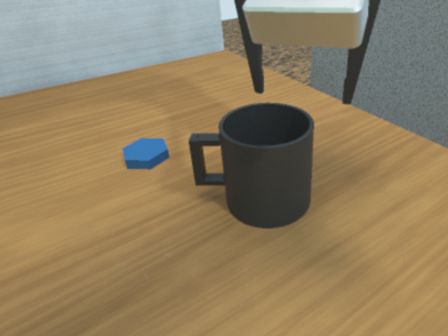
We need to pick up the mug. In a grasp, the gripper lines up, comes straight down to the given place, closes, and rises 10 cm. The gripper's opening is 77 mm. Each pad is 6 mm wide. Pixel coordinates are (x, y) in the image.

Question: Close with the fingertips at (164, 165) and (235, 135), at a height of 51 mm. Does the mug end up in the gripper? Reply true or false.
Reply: false
